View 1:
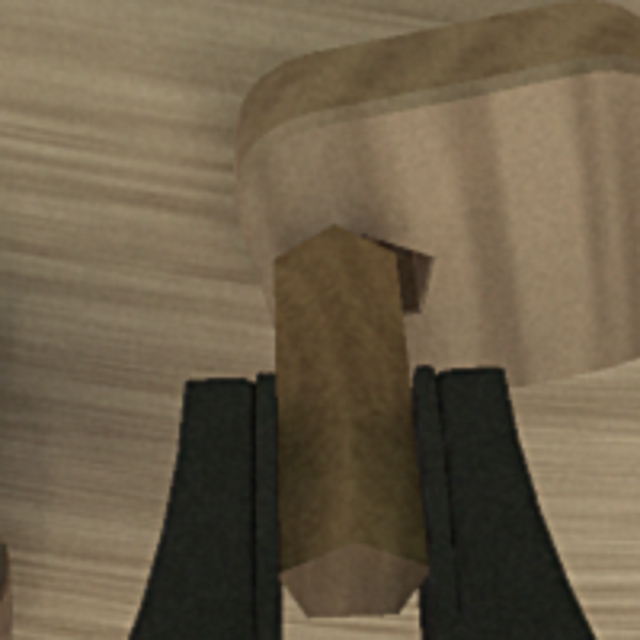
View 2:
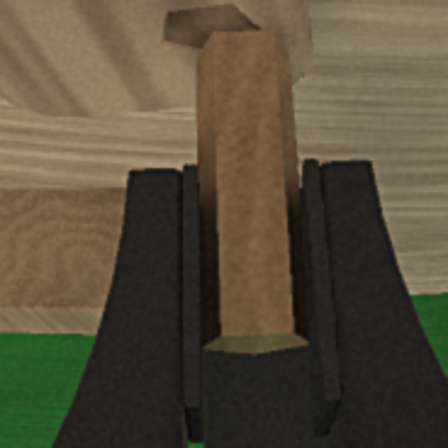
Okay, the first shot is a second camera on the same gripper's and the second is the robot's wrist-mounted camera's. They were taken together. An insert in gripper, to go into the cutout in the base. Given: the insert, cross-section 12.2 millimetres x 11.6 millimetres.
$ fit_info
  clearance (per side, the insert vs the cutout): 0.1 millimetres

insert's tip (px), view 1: (335, 270)
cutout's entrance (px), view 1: (375, 283)
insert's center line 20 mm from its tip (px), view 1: (344, 419)
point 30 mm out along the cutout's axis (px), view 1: (397, 514)
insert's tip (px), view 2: (242, 51)
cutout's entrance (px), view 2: (208, 30)
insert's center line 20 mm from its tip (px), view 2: (249, 197)
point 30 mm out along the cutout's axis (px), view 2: (214, 259)
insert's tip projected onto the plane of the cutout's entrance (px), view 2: (242, 41)
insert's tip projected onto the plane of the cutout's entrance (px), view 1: (334, 261)

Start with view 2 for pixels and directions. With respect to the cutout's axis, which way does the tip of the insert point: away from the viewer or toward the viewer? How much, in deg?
0 deg

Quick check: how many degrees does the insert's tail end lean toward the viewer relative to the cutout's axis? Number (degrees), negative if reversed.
0

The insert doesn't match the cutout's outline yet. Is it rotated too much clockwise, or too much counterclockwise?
It's rotated too much clockwise.

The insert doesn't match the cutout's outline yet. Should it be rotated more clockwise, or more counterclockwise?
It should be rotated more counterclockwise.

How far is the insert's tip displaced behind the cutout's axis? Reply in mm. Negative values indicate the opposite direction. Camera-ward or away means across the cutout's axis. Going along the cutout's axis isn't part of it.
+3.4

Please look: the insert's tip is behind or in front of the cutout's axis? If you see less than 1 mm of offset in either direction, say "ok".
behind
